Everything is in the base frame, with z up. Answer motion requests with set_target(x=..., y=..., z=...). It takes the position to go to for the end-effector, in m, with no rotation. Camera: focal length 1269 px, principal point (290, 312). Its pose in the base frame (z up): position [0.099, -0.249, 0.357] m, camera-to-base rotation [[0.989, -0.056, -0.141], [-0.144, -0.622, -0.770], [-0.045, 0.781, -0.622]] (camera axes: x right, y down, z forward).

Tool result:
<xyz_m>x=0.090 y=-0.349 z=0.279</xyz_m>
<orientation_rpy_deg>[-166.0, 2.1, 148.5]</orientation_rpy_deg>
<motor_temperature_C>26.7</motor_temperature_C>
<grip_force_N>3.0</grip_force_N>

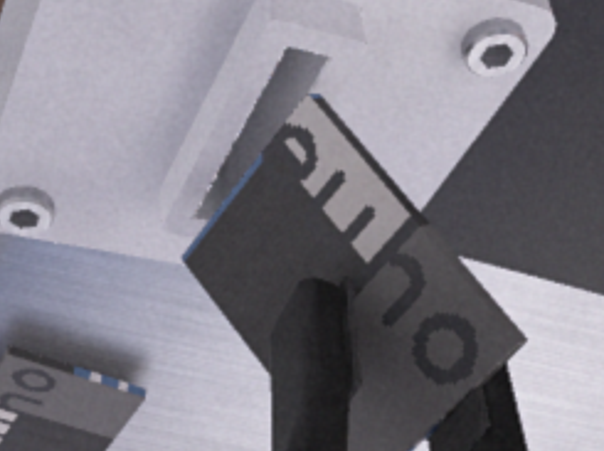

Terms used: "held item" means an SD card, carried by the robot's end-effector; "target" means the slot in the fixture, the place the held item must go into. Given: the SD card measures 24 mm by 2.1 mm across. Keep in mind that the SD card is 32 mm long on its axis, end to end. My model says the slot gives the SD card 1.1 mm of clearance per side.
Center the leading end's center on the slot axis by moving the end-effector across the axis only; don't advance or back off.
set_target(x=0.092, y=-0.347, z=0.279)
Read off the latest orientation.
[-166.0, 2.1, 148.5]
